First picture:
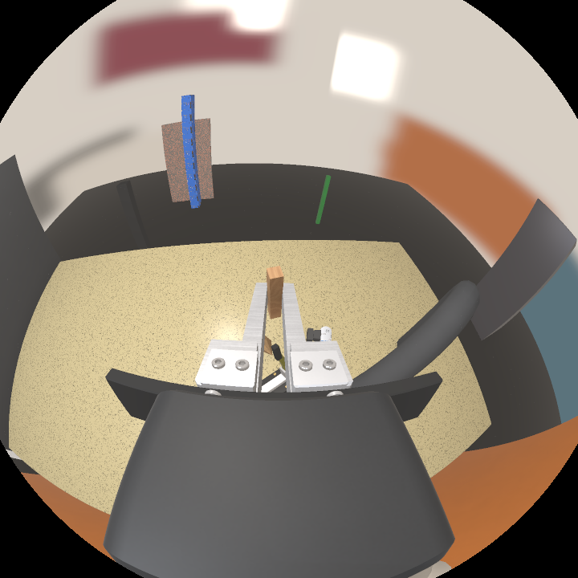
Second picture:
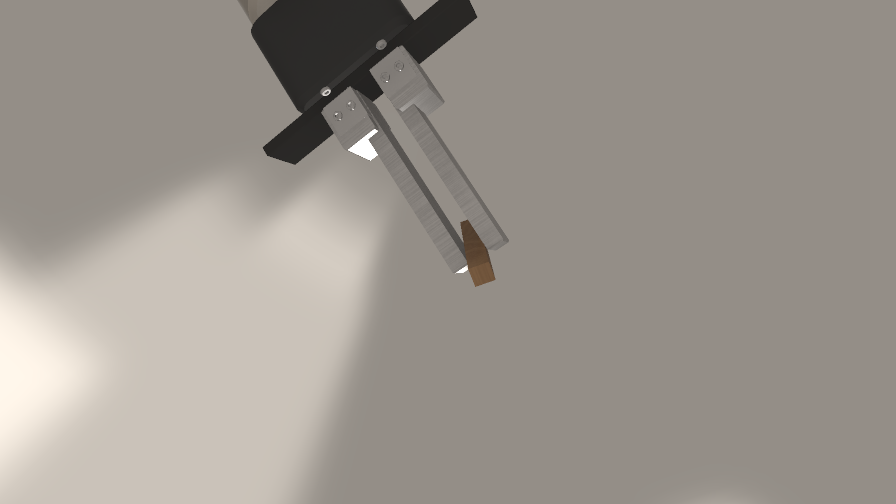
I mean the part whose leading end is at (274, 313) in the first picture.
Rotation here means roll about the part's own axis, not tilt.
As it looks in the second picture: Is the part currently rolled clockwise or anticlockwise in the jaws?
clockwise

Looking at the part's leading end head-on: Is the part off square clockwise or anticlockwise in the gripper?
clockwise

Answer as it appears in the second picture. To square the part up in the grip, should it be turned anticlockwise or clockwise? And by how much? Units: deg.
anticlockwise, 16°

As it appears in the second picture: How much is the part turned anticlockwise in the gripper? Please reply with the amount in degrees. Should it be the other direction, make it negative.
-16
